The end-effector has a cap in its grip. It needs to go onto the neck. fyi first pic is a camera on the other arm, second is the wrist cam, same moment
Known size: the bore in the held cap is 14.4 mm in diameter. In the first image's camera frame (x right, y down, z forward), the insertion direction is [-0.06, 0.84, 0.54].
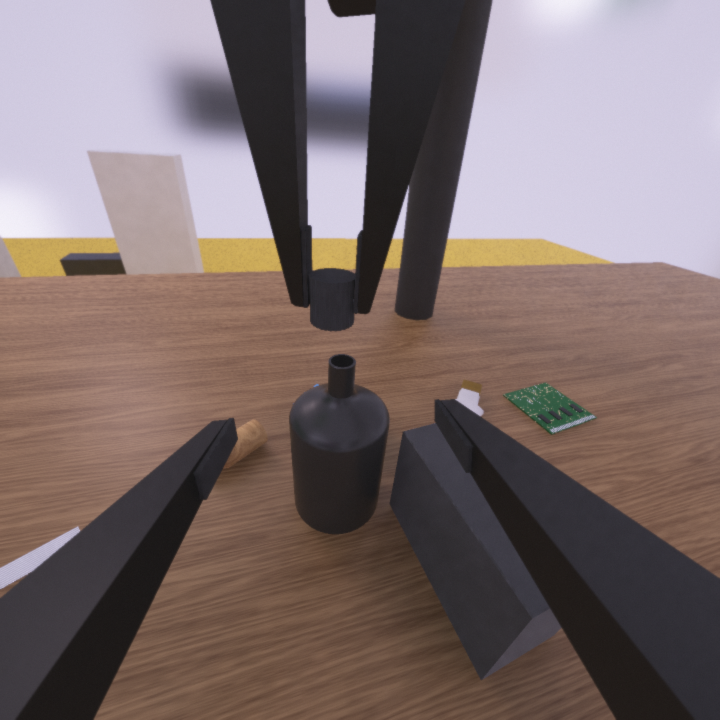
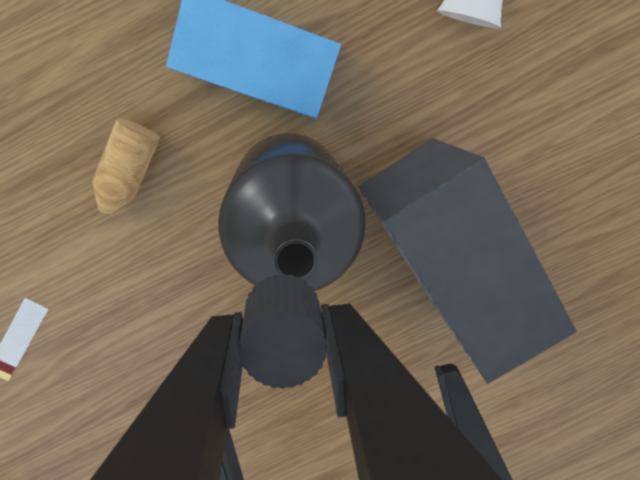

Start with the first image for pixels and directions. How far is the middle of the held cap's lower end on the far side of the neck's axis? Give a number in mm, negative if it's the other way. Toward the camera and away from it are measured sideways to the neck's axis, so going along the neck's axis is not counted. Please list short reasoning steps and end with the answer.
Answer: The first image: leading end at (332, 321), neck at (342, 360)
The second image: leading end at (282, 308), neck at (295, 260)
Let g be the gap along the axis, d the offset away from the first image's camera, and s the offset to the right in the first image
s ≈ -5.2 mm
In the first image it looks 17.5 mm out along the axis: 0.84 g + 0.54 d + 0.01 s = 17.5
In the second image it looks 12.0 mm out along the axis: 0.35 g - 0.92 d - 0.15 s = 12.0
Solving: g = 23.1 mm, d = -3.4 mm
Final answer: -3.4
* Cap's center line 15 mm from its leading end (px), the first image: (332, 288)
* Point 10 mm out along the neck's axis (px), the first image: (342, 343)
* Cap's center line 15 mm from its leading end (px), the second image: (283, 337)
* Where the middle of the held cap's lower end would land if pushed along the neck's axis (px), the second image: (282, 274)
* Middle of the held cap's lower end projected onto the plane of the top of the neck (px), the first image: (331, 364)
